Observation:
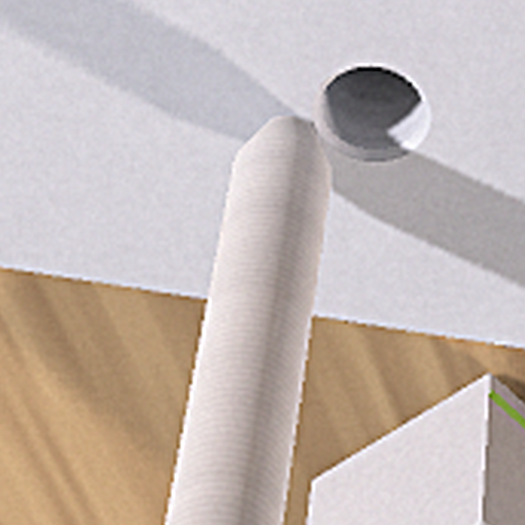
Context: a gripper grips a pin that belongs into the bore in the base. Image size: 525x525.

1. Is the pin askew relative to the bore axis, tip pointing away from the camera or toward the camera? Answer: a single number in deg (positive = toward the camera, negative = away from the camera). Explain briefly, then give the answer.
If it were straight, the pin would be seen about 37° from end-on
It's seen about 37° from end-on
Its back end leans 37 - 37 = 0°
=> 0
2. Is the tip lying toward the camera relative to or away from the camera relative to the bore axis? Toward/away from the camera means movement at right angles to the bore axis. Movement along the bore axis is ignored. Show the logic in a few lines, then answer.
Tip at [288, 137], bore at [371, 113]
Gap along the axis ≈ 0.2 mm
Pushed straight in, it lands at [288, 135]
Its miss has a component of 34.3 px away from the camera
Scale that way ≈ 14.26 px/mm
Offset = 34.3 / 14.26 = 2.4 mm
=> Away
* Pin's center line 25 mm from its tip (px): [238, 440]
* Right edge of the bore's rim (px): [422, 121]
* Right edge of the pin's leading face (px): [315, 141]
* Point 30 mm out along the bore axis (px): [325, 485]
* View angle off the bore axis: 36°
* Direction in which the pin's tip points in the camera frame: [0.03, -0.67, 0.74]
